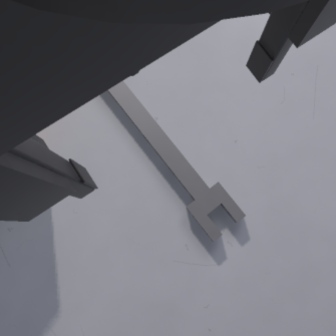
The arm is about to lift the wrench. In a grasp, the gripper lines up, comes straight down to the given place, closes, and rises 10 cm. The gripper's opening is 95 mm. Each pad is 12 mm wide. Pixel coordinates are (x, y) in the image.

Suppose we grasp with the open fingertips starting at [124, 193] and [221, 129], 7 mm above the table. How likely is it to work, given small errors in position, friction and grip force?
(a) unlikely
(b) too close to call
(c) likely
b
